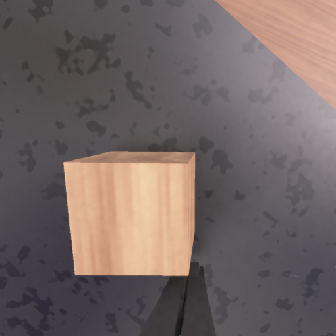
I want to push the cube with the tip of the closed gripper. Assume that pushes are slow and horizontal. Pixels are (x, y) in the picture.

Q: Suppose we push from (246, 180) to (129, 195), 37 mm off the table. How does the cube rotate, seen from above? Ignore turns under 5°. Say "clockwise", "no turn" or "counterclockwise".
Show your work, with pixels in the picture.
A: In the picture, it goes mostly left.
The center of mass is at (144, 204). Projected to the push's height, it's at (135, 213).
The push's line passes above the center of mass.
Pushing left, above the center of mass, turns it counterclockwise.
Answer: counterclockwise
